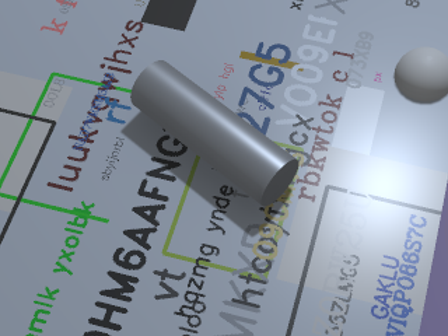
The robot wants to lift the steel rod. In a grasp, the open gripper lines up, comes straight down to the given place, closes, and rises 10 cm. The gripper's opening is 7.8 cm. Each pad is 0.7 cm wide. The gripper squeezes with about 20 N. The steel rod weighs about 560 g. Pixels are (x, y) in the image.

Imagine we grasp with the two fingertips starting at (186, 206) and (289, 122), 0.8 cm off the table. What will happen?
It's held firmly, and lifts cleanly.
